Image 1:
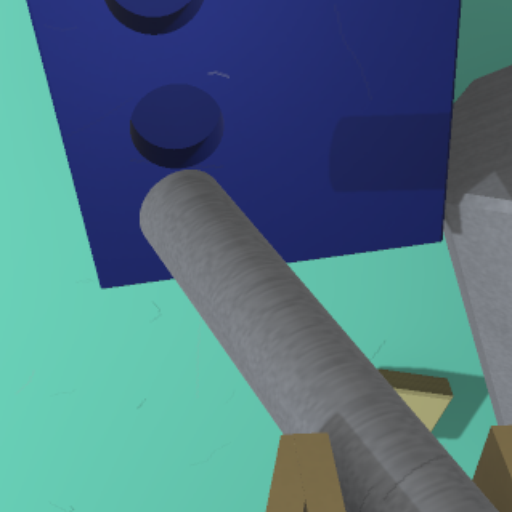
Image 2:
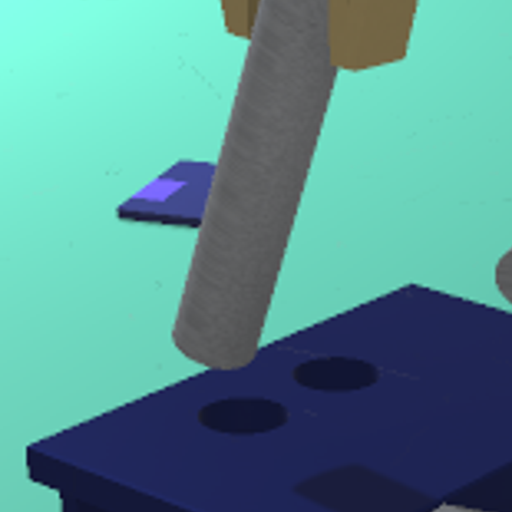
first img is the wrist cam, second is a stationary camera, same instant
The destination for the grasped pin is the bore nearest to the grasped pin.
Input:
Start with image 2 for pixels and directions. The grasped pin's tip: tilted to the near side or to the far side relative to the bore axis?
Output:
far side

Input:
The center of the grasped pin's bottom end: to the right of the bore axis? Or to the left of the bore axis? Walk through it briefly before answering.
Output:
Tip at (214, 341), bore at (243, 415)
Gap along the axis ≈ 11.3 mm
Pushed straight in, it lands at (215, 424)
Its miss has a component of 28.0 px left
Scale that way ≈ 7.87 px/mm
Offset = 28.0 / 7.87 = 3.6 mm
=> left

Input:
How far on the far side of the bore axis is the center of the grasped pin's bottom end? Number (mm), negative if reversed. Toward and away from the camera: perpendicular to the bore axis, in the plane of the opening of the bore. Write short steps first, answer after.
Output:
Image 2: tip at (214, 341), bore at (243, 415)
Image 1: tip at (181, 209), bore at (177, 127)
Let g be the gap along the axis, d the offset away from image 2's camera, and s the offset to the right in image 2
s ≈ -3.6 mm
In image 2 it looks 9.3 mm out along the axis: 0.92 g + 0.4 d = 9.3
In image 1 it looks 9.5 mm out along the axis: 0.5 g - 0.6 d - 0.63 s = 9.5
Solving: g = 11.3 mm, d = -2.7 mm
=> -2.7

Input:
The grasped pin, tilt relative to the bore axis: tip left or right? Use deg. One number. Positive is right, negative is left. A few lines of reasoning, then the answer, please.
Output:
Tip at (214, 341)
30 mm back along its center line: (269, 145)
If it were straight, that would be at (209, 111)
The difference has a component of 58.4 px right
At about 8.35 px/mm, that's 58.4 / 8.35 = 7.0 mm
Its rear end leans asin(7.0 / 30) = 13° that way, so its tip points left
=> -13
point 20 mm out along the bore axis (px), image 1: (185, 220)
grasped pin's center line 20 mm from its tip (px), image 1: (255, 306)
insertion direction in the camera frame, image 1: [-0.06, -0.72, 0.70]
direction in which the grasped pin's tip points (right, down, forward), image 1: [-0.41, -0.65, 0.65]
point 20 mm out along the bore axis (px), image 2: (241, 268)
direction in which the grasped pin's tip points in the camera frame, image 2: [-0.24, 0.79, 0.56]
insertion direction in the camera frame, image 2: [0.00, 0.94, 0.35]
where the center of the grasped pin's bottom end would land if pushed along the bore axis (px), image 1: (176, 159)

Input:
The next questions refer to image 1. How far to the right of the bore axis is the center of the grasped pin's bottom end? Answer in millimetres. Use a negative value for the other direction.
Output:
-0.4
